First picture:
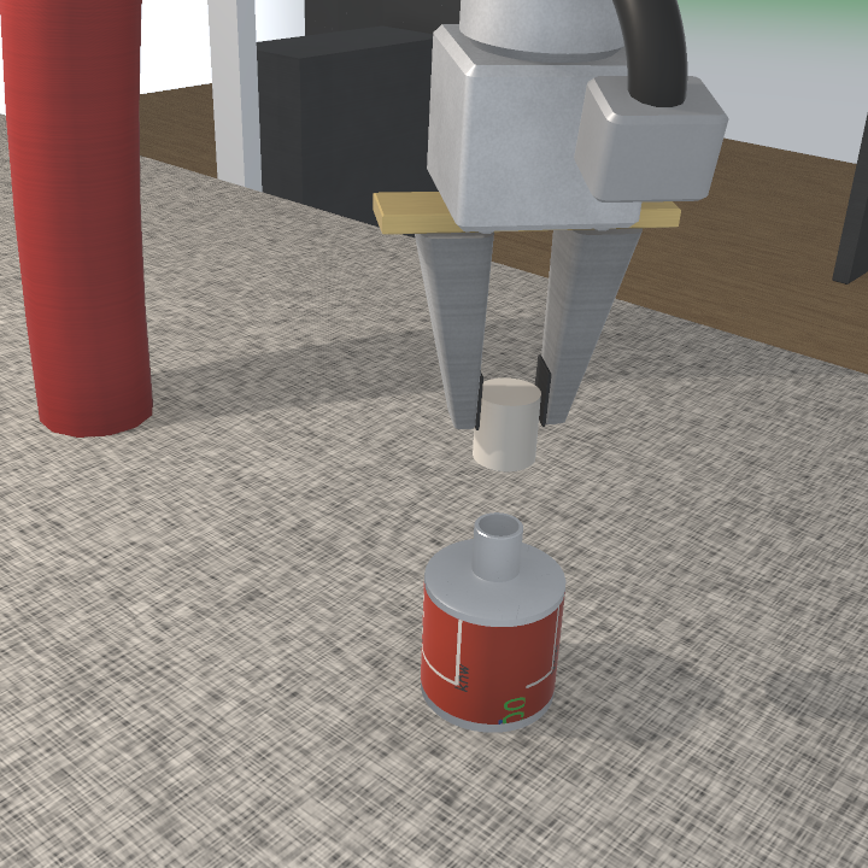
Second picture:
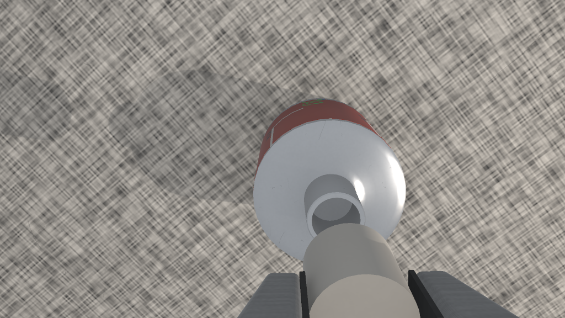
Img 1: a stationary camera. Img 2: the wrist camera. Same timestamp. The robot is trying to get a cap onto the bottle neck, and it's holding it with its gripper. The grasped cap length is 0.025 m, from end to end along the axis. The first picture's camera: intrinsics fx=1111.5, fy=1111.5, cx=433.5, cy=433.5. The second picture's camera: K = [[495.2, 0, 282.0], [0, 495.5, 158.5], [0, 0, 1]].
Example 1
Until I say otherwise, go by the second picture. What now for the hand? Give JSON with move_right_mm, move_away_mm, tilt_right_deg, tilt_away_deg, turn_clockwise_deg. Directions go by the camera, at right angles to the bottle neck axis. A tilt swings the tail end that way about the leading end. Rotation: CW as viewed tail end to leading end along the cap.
{"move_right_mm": 0.0, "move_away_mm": 0.1, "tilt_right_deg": 0, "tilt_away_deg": 0, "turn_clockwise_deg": 0}
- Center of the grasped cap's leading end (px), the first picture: (504, 456)
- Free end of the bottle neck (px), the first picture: (498, 525)
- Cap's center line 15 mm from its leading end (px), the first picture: (506, 417)
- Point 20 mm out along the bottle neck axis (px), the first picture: (502, 475)
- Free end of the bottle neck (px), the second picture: (336, 220)
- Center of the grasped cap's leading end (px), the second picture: (347, 264)
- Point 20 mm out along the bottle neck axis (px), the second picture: (344, 250)
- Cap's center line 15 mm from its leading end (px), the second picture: (356, 298)
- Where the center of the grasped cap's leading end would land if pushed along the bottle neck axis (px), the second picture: (336, 220)
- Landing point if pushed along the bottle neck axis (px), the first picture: (499, 525)
